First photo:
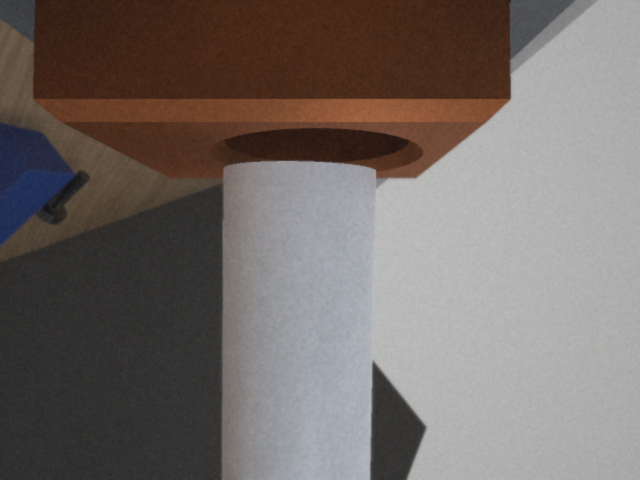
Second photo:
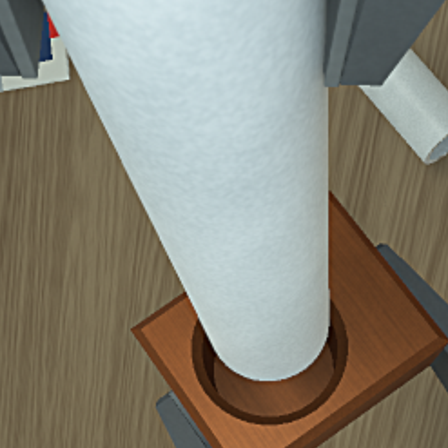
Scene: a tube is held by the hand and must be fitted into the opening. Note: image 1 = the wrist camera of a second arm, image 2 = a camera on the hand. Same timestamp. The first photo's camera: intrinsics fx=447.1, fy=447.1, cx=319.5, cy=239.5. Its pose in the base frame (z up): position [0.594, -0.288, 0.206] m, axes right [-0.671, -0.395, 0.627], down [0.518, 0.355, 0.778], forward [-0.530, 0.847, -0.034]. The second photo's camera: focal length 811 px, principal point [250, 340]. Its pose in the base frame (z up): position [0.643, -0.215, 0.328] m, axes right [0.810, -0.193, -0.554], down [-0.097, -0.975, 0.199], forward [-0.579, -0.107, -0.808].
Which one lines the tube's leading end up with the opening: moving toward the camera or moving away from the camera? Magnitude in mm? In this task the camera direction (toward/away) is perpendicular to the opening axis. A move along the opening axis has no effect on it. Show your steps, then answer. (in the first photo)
The first photo: tip at [300, 171], opening at [316, 157]
The second photo: tip at [268, 322], opening at [269, 346]
Let g be the gap along the axis, d the offset away from the first photo's camera, and s the offset to the right in the first photo
s ≈ -2.6 mm
In the first photo it looks 2.2 mm out along the axis: 0.98 g + 0.21 d = 2.2
In the second photo it looks 4.8 mm out along the axis: 0.21 g + 0.89 d - 0.39 s = 4.8
Solving: g = 1.4 mm, d = 3.9 mm
=> 3.9 mm toward
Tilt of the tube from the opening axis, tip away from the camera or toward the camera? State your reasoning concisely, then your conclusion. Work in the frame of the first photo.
Tip at [300, 171]
30 mm back along its center line: [298, 355]
If it were straight, that would be at [300, 359]
The difference has a component of 3.3 px away from the camera
At about 1.42 px/mm, that's 3.3 / 1.42 = 2.3 mm
Its back end leans asin(2.3 / 30) = 4° that way, so its tip points toward the camera
=> Toward
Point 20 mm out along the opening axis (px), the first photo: [316, 289]
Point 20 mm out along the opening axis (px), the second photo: [264, 323]
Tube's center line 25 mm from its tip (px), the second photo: [258, 278]
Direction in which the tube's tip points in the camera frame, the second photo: [0.09, 0.28, 0.95]
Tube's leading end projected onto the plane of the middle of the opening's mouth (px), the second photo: [268, 324]
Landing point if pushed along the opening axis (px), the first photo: [300, 162]
